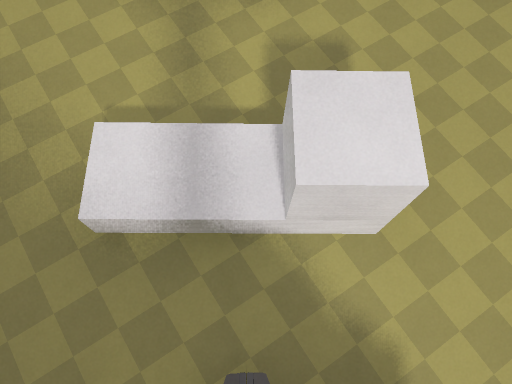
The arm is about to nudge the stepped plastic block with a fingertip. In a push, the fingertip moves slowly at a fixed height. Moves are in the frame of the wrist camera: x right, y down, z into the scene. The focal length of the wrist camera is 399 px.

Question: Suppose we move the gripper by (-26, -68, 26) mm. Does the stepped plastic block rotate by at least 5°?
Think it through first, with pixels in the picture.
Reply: The push goes from (246, 378) to (171, 147).
In the picture, it goes mostly up.
The center of mass is at (274, 168). Projected to the push's height, it's at (272, 179).
The push's line passes left of the center of mass.
Pushing up, left of the center of mass, turns it clockwise.
Answer: Yes.
